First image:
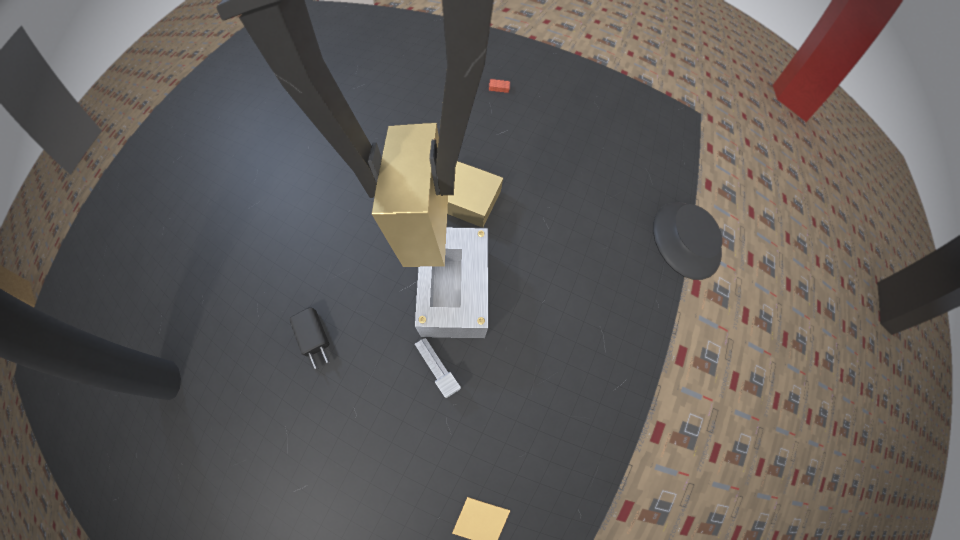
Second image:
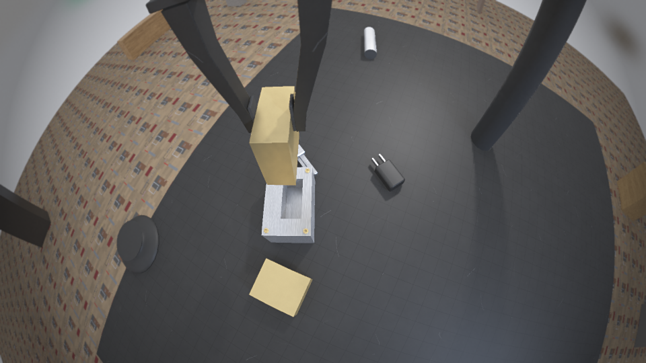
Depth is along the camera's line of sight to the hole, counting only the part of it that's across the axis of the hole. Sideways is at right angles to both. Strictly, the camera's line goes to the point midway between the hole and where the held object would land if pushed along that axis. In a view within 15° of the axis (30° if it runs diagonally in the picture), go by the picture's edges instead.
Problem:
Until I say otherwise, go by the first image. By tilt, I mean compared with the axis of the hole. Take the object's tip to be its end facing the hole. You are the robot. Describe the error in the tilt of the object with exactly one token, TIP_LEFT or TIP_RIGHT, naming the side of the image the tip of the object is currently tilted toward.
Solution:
TIP_RIGHT

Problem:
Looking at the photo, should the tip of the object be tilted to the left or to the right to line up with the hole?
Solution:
To the left.

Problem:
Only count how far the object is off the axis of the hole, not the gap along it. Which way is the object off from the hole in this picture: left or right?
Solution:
left

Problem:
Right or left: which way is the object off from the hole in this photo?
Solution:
It's off to the left.

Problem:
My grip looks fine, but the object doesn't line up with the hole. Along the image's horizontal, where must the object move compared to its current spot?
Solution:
To the right of it.
